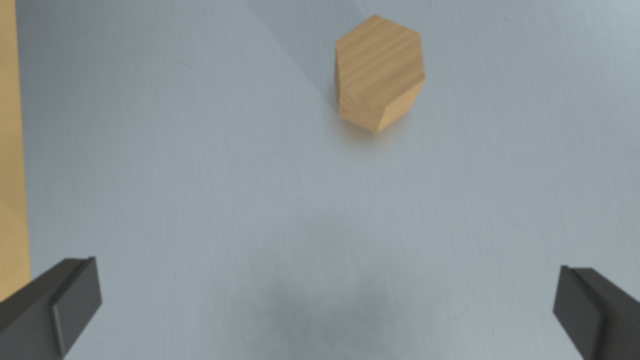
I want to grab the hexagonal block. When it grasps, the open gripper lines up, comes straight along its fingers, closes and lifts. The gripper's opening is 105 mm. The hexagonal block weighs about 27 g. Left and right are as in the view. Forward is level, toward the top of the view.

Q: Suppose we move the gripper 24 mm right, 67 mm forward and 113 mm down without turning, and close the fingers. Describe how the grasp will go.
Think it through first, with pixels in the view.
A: Open fingertips: (263, 127) and (495, 130)
Their height above the table: 17 mm
Way in: clear.
The fingers overlap it by 6 mm from their tips.
They only catch its edge, so the first finger pushes it aside.
Answer: A finger catches its edge, and pushes it aside.

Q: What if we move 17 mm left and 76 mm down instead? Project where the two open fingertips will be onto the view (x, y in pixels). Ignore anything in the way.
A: (136, 276) and (422, 282)

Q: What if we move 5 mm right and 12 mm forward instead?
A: (122, 229) and (572, 237)

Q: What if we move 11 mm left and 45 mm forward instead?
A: (67, 93) and (497, 99)

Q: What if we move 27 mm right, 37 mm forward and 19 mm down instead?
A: (235, 144) and (617, 150)

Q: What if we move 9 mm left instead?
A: (62, 279) and (517, 288)
